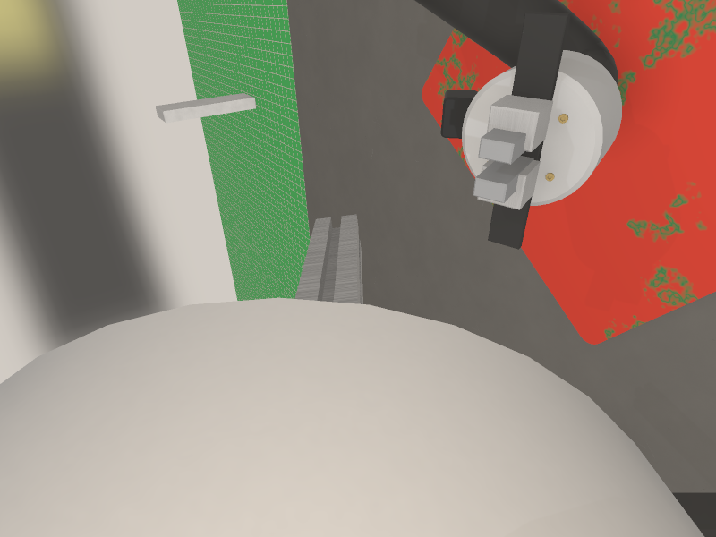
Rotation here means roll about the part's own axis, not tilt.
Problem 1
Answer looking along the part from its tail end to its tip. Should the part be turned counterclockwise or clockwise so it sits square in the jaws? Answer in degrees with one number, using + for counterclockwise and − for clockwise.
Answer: -7
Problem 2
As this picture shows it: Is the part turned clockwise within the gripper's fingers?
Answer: No
